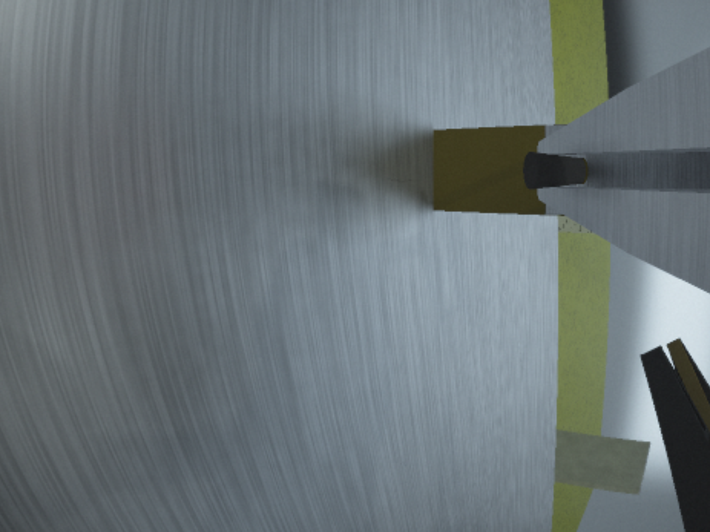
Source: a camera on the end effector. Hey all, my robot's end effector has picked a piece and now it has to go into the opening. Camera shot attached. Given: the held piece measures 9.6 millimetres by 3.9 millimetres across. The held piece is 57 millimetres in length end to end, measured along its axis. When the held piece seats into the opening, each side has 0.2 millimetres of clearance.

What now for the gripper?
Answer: It's lined up and straight, so slide it straight in.
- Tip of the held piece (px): [580, 170]
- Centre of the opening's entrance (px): [582, 171]
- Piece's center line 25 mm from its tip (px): [563, 170]
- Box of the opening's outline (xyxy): [577, 158, 588, 183]
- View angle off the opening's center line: 12.7 degrees
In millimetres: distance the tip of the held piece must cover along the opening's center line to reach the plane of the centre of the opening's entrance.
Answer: Can't tell exactly when looking along the axis: probably 0 to 18 mm. A side view would settle it.
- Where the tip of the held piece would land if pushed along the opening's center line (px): [582, 170]
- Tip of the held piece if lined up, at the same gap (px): [580, 171]
